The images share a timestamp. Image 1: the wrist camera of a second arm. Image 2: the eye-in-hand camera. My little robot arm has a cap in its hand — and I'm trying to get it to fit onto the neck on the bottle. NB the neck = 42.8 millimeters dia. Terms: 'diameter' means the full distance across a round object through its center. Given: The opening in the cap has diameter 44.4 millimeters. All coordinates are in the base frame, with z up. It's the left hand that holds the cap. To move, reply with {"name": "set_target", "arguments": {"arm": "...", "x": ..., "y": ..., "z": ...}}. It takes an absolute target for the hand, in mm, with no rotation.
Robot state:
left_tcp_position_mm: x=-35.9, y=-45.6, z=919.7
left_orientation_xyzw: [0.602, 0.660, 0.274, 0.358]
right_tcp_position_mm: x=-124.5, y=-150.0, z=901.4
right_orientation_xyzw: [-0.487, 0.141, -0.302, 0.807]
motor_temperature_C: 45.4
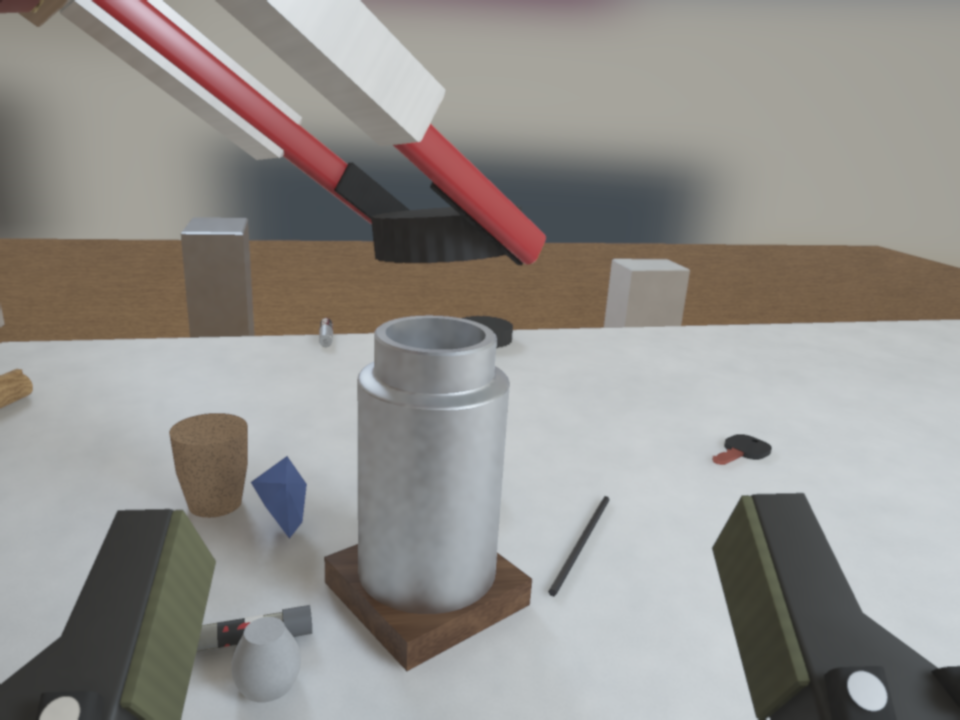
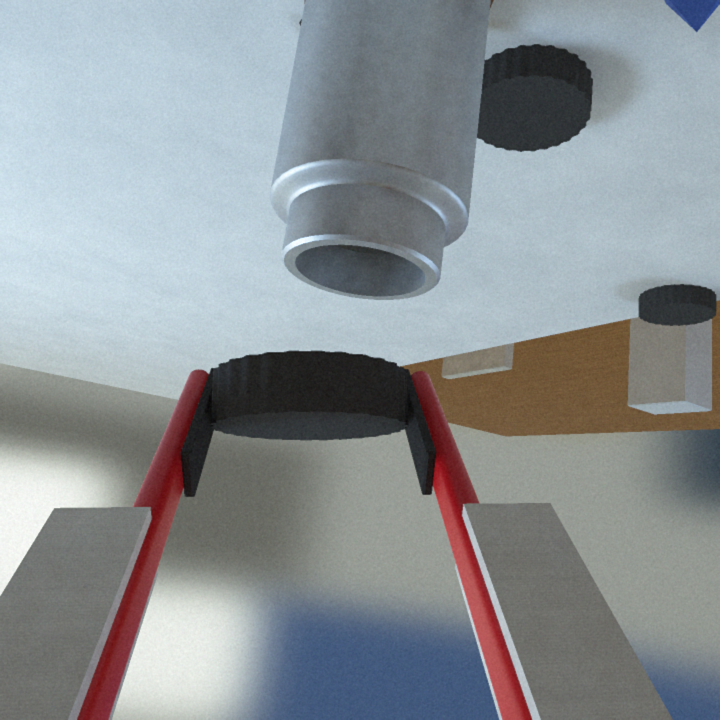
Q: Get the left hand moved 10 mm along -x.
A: {"name": "set_target", "arguments": {"arm": "left", "x": -45.9, "y": -45.6, "z": 919.7}}

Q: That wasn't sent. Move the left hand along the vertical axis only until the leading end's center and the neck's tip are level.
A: {"name": "set_target", "arguments": {"arm": "left", "x": -35.9, "y": -45.6, "z": 889.5}}

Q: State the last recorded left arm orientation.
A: [0.602, 0.660, 0.274, 0.358]
